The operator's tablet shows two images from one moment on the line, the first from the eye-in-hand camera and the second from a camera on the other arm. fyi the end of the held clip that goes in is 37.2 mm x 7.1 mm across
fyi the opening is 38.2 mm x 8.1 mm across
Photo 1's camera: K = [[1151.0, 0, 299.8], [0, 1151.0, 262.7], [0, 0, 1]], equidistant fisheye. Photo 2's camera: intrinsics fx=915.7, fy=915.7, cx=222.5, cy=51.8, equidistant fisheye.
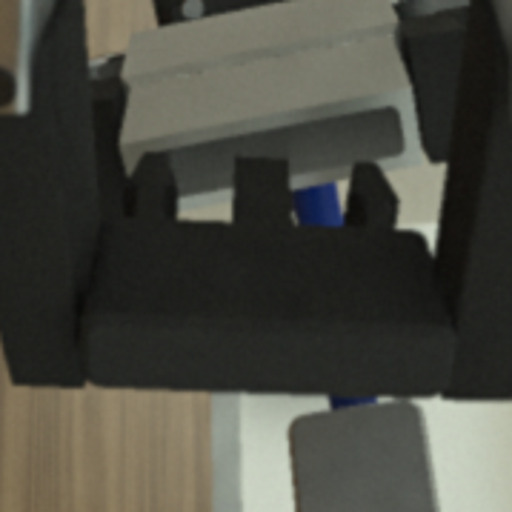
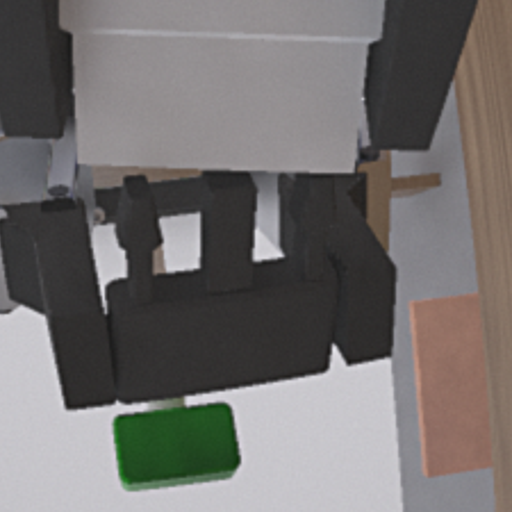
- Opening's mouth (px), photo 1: (272, 154)
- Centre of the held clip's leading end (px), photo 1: (259, 178)
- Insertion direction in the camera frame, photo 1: [-0.05, -0.51, 0.86]
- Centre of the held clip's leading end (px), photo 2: (229, 176)
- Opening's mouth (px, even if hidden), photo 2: (216, 149)
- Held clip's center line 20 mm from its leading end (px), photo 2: (225, 274)
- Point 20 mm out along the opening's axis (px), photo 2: (213, 249)
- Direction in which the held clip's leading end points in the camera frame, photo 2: [0.03, -0.91, -0.41]
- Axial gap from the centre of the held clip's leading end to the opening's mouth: 4.4 mm
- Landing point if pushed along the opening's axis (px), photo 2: (230, 153)
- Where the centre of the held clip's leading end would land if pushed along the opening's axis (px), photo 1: (259, 165)
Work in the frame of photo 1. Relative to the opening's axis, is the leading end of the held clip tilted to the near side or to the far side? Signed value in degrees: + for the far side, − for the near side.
0
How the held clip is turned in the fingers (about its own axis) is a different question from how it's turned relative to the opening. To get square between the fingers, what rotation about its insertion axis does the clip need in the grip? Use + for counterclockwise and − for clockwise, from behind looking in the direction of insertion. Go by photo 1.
2°
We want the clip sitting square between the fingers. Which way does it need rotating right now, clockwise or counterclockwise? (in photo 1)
It needs rotating counterclockwise, by 2°.
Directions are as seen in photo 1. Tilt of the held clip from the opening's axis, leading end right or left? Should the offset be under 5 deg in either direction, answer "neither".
neither
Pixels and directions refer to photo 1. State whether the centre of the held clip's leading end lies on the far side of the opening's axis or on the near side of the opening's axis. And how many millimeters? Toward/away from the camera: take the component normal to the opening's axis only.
Far side, 1.6 mm
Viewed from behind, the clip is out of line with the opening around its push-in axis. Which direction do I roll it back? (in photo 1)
Counterclockwise
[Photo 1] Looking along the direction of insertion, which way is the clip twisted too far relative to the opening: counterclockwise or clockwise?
clockwise
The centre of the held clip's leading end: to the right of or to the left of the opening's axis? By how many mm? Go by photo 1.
Left, 2.0 mm
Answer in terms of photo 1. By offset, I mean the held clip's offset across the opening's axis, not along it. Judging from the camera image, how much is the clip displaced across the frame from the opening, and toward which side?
2.0 mm toward the left
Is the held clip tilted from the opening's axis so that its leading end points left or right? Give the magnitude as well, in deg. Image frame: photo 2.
0 deg
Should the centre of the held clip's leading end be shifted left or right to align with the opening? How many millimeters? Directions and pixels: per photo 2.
Left, 2.3 mm
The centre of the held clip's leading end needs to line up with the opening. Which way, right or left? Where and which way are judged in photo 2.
Left
